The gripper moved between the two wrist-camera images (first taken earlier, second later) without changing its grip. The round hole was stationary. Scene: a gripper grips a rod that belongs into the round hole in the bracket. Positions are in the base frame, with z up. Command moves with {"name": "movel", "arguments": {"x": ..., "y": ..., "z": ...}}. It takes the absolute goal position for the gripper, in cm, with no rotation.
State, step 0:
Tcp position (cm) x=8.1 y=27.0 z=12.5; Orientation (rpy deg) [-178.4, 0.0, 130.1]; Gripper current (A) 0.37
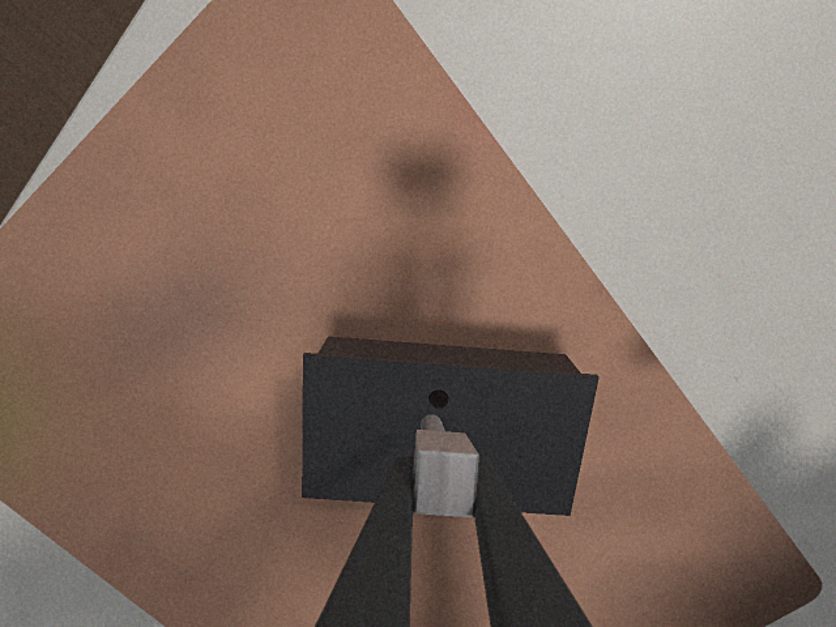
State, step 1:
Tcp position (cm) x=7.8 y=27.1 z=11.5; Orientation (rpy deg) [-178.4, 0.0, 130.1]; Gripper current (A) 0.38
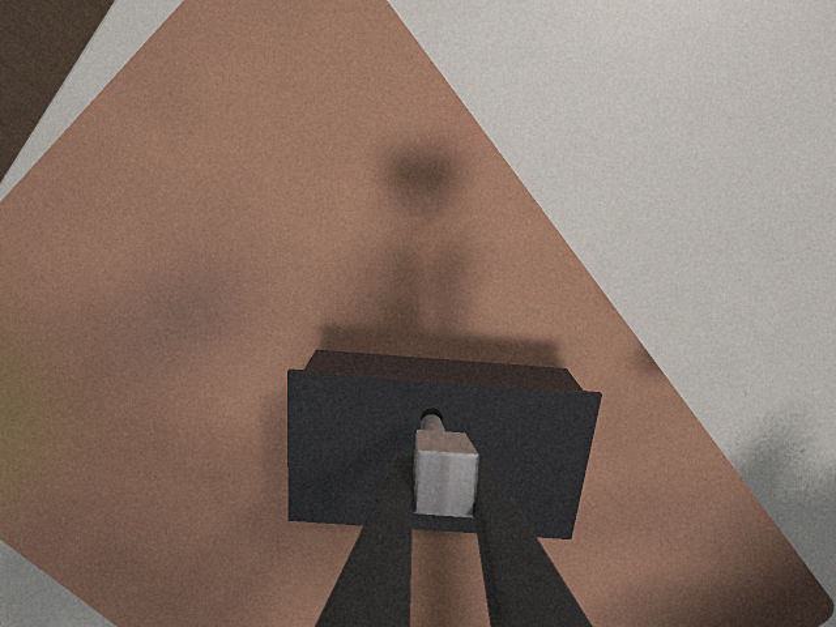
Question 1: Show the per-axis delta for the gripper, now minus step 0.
x=-0.3 y=0.1 z=-1.0

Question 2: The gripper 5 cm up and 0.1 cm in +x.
{"name": "movel", "arguments": {"x": 7.9, "y": 27.1, "z": 16.5}}
